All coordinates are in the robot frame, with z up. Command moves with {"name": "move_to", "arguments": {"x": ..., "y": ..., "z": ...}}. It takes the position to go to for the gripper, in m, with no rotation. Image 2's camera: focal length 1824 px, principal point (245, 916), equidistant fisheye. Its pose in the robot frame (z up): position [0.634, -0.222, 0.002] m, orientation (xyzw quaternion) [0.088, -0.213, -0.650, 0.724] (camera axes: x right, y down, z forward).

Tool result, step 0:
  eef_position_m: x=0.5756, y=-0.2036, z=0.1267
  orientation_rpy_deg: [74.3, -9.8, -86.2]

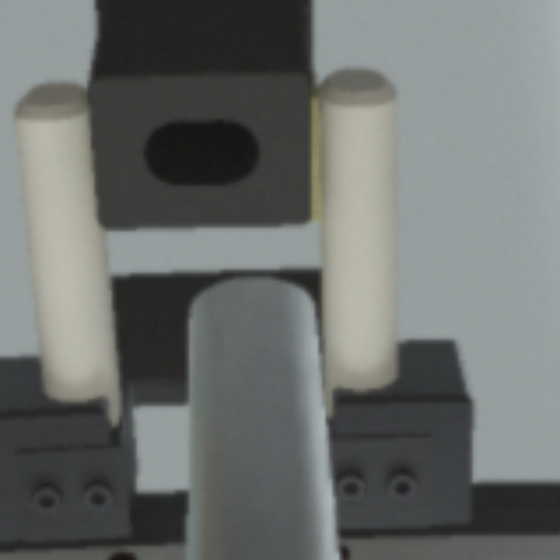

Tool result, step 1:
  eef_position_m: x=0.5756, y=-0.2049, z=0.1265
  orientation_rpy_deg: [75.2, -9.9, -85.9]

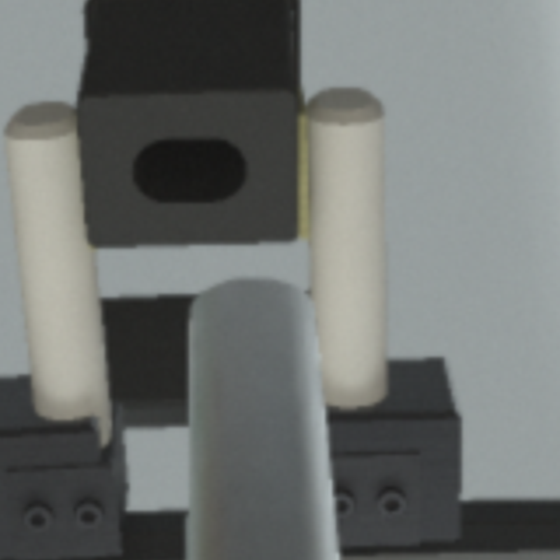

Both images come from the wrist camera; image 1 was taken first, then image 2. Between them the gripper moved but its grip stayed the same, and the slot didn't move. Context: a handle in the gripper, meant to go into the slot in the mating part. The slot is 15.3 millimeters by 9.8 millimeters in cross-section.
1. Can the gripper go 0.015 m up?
{"name": "move_to", "arguments": {"x": 0.5756, "y": -0.2049, "z": 0.1415}}
